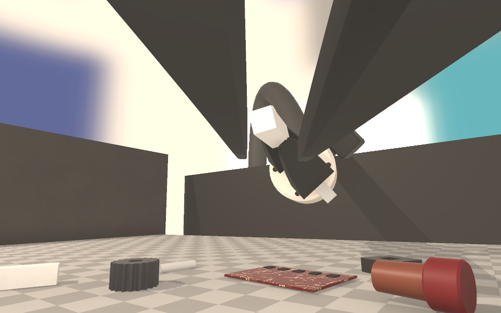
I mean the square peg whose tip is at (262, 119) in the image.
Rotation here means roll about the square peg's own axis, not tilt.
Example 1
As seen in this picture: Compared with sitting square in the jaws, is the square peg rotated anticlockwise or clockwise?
Clockwise
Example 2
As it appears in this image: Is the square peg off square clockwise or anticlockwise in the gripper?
Clockwise
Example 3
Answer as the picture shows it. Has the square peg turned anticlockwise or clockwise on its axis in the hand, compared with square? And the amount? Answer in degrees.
30 deg clockwise
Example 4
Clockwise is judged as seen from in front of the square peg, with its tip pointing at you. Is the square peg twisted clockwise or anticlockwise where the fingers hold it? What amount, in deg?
30 deg clockwise
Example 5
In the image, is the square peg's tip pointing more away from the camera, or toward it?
Toward
